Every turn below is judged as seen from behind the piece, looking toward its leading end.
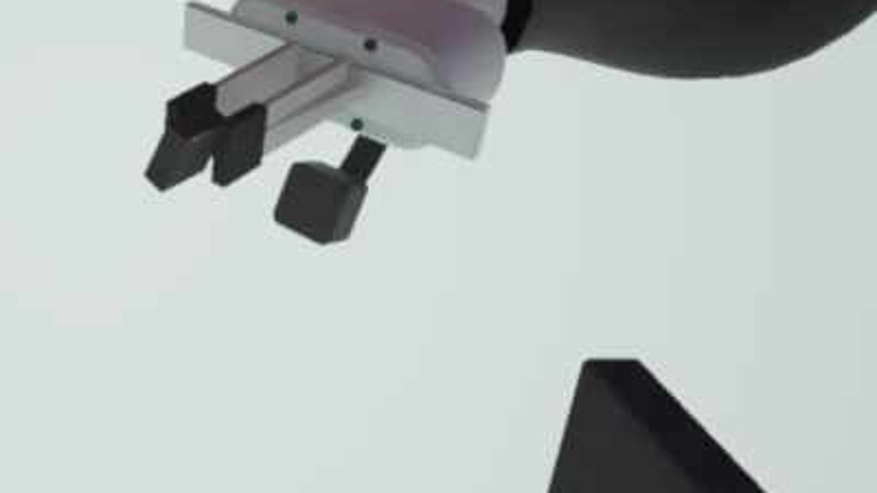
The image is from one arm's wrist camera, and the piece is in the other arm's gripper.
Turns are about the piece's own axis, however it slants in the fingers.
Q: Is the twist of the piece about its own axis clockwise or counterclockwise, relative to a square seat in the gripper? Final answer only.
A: Counterclockwise
